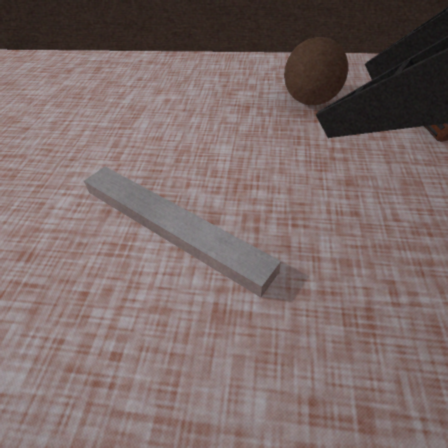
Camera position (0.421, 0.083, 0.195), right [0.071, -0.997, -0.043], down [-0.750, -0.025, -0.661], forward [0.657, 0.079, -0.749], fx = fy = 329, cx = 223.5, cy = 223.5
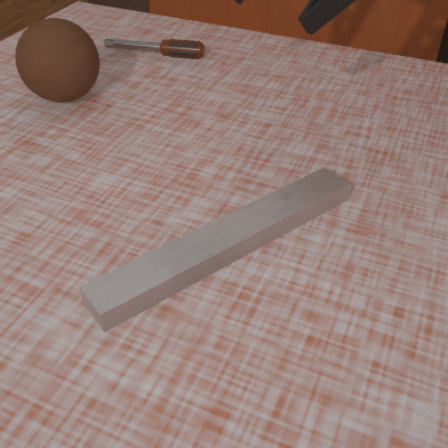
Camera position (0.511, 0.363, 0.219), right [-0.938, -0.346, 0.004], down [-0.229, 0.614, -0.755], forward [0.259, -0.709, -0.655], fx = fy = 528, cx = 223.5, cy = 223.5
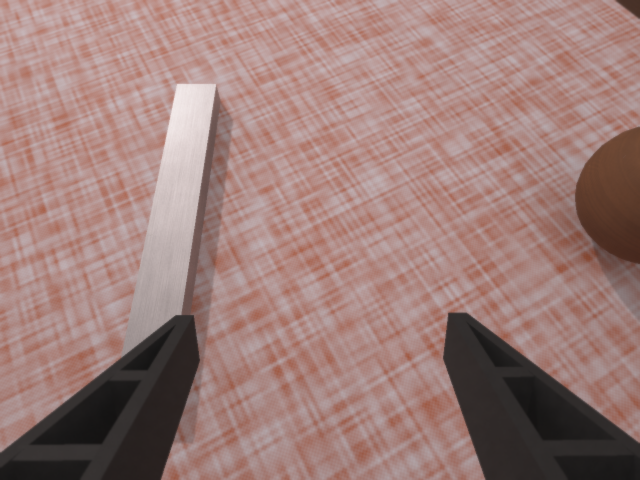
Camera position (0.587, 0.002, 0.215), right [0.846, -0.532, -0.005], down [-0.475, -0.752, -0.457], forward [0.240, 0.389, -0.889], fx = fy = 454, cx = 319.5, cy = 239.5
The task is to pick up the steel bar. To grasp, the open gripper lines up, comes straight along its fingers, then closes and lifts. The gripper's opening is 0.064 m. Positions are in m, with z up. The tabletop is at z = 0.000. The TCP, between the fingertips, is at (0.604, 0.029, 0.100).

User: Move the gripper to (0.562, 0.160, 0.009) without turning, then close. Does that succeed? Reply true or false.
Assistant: false
